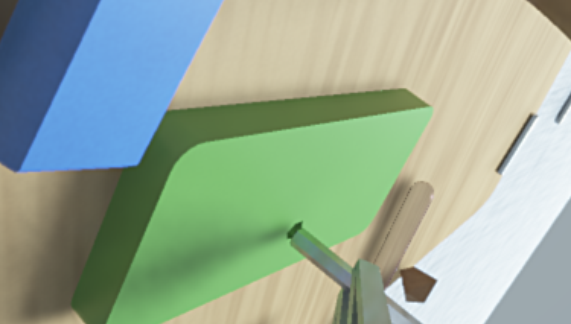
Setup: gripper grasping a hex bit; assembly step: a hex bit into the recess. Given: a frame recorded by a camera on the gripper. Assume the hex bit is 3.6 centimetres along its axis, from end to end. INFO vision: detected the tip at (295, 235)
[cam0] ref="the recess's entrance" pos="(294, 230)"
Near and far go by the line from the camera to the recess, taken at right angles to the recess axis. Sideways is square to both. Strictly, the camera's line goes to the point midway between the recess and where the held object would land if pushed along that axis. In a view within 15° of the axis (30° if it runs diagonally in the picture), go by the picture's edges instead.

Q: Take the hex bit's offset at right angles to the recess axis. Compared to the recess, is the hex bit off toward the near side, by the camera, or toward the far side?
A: Toward the near side, 2 mm.

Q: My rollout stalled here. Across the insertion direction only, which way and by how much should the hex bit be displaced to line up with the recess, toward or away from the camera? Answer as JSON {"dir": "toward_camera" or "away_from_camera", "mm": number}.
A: {"dir": "away_from_camera", "mm": 2}

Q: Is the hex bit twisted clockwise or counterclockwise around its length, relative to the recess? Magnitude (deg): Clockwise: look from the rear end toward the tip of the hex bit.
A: Hard to tell from this view: probably between 12.0° clockwise and 21.0° counterclockwise. A closer look or another angle would help.

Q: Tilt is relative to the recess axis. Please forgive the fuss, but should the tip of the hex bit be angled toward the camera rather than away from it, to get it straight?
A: No

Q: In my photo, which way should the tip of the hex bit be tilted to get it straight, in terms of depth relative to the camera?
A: Away from the camera

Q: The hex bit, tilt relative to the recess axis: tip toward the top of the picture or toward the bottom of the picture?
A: down

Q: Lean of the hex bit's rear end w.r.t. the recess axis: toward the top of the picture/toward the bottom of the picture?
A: up

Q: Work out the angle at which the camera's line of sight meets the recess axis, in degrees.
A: 68.4°

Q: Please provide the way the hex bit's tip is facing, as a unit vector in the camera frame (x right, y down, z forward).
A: [-0.78, -0.53, 0.33]

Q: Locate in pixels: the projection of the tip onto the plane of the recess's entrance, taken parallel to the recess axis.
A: (290, 230)

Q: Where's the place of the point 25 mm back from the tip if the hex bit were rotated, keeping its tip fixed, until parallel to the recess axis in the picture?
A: (378, 311)
